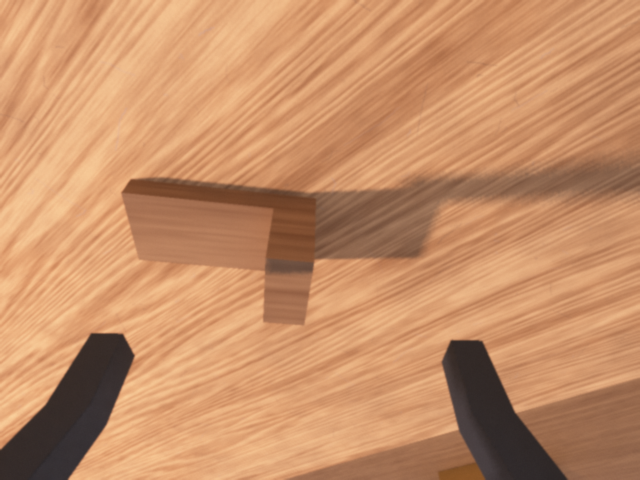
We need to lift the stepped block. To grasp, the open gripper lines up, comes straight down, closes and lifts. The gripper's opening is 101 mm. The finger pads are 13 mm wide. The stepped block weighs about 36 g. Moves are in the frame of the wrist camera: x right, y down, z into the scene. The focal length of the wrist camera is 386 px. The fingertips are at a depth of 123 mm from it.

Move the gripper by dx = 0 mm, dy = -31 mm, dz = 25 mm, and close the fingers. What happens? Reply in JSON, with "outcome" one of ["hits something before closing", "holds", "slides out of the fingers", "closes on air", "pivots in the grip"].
{"outcome": "holds"}
